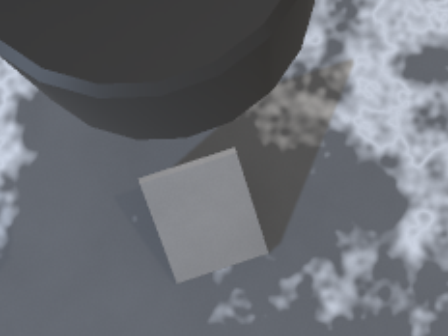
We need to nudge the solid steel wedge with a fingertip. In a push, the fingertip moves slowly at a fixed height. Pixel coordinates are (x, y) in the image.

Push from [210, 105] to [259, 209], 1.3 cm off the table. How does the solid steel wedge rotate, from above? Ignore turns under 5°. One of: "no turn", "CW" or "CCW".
CW
